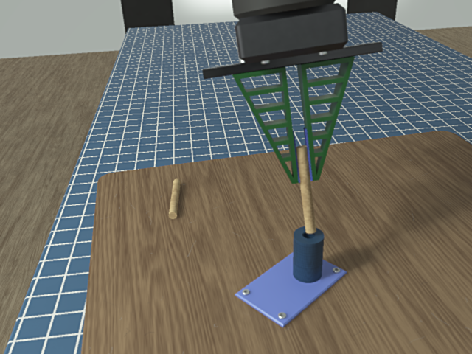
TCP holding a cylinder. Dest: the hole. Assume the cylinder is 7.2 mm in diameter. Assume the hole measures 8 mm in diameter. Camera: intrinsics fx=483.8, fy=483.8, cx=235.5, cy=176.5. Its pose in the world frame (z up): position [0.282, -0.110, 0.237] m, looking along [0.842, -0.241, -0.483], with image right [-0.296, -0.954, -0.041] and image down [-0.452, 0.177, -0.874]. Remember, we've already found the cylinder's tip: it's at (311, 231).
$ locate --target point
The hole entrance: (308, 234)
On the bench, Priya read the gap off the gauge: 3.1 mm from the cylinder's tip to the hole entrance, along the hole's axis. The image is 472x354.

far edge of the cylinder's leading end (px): (311, 229)
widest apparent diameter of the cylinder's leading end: 11 px
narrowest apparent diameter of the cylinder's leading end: 4 px
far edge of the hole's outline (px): (308, 231)
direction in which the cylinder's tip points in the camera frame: [0.15, 0.95, 0.26]
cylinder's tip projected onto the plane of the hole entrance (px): (310, 234)

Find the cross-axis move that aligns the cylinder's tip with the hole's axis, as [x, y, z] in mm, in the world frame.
[0.6, 1.4, 0.0]

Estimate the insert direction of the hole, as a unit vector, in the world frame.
[0.00, 0.00, -1.00]

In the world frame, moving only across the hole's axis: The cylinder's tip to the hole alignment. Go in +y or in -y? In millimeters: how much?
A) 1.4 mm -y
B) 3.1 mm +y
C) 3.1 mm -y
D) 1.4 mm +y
D

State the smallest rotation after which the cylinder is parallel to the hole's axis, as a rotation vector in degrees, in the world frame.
[2, -15, 0]

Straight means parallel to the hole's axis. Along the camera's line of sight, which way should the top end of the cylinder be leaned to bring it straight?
Toward the camera
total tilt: 15 deg
